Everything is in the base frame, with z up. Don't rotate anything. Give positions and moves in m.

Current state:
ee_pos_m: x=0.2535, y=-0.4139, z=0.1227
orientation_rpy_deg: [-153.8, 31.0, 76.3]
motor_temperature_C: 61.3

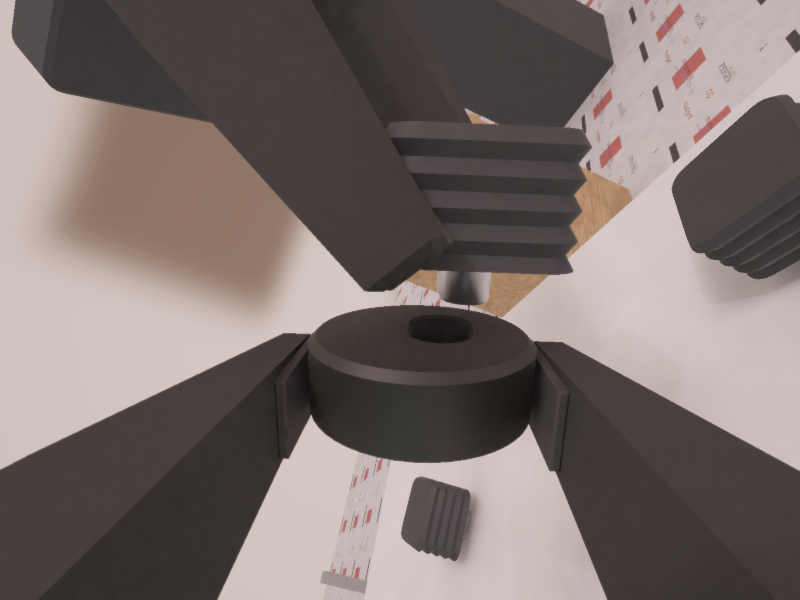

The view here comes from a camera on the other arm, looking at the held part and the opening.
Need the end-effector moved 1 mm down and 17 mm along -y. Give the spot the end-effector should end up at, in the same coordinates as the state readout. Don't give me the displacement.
x=0.2535, y=-0.4309, z=0.1217
